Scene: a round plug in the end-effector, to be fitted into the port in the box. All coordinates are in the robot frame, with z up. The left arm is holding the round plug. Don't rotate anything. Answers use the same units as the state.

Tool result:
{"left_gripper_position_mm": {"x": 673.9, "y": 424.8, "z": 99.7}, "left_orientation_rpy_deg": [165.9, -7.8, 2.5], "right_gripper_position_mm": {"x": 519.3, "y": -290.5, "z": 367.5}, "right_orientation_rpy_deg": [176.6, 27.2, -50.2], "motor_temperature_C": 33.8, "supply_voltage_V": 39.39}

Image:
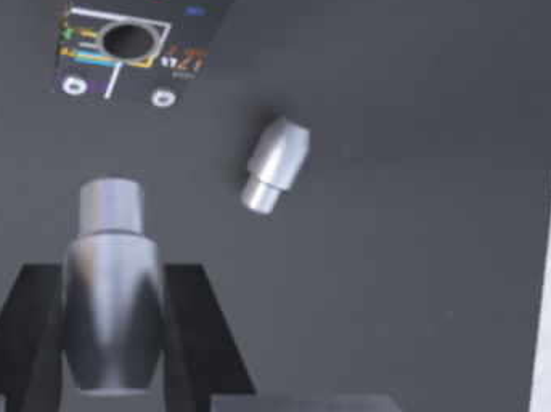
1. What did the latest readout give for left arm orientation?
[165.9, -7.8, 2.5]

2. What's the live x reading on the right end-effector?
519.3
